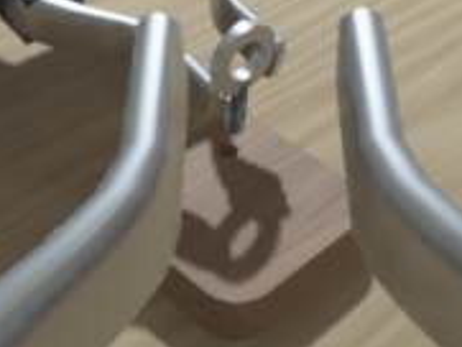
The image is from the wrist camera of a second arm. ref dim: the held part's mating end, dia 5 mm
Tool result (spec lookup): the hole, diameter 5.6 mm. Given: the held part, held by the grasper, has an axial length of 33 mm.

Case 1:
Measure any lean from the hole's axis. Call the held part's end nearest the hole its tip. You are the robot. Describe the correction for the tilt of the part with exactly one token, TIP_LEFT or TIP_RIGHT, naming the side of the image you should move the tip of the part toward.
TIP_RIGHT
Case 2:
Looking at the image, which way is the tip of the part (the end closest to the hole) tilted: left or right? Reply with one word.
left
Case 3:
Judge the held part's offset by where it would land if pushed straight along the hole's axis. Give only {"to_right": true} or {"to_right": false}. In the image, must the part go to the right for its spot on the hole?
{"to_right": false}
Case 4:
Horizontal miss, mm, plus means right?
1.3 mm
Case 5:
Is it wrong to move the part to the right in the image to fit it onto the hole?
Yes
